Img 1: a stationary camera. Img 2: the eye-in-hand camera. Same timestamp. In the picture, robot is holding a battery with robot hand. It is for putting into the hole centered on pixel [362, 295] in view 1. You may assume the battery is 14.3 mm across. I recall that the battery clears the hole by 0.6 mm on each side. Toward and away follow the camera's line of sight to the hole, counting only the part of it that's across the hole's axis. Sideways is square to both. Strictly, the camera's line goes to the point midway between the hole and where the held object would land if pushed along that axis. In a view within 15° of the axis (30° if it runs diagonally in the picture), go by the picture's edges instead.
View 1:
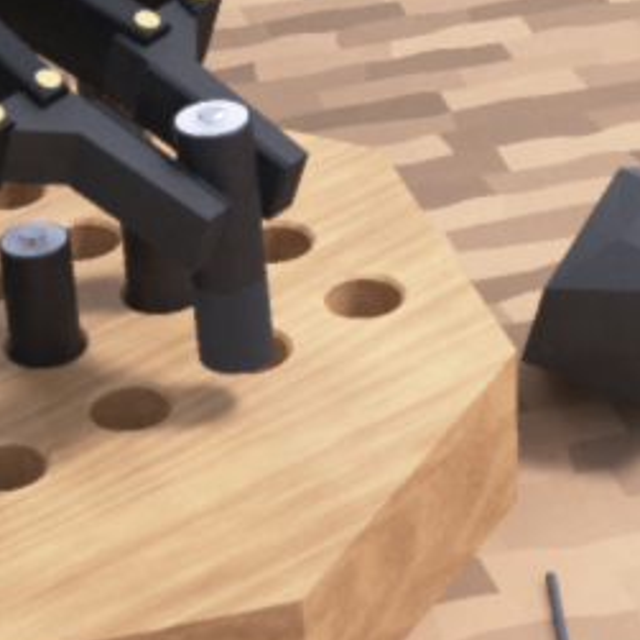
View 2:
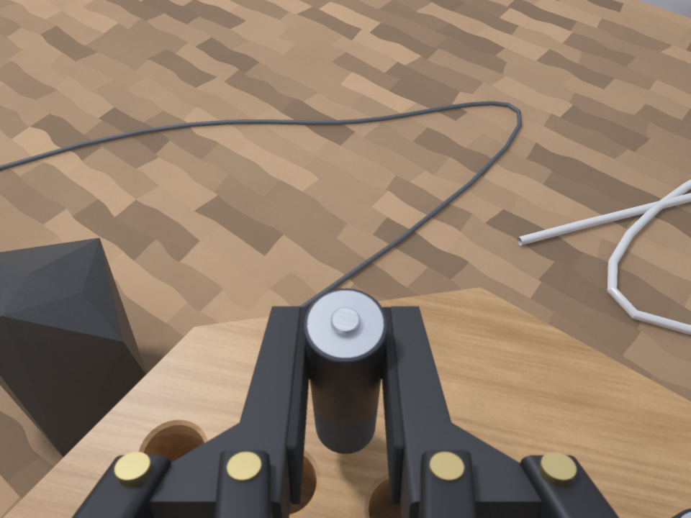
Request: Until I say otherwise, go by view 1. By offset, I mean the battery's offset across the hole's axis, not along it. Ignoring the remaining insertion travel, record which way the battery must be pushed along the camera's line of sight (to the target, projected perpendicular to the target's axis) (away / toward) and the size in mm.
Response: Away, 34.8 mm
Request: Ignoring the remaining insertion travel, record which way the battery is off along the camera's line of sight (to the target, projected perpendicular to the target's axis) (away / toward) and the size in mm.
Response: Toward, 34.8 mm
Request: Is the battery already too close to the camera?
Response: Yes
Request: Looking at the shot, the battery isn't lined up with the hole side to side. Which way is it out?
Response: Left
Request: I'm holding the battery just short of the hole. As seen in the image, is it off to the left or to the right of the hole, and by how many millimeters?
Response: To the left, 24.7 mm
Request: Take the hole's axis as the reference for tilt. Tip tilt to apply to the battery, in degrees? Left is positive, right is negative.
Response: +2°
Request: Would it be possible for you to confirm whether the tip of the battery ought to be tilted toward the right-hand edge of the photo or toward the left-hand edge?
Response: It ought to be tilted toward the left-hand edge.
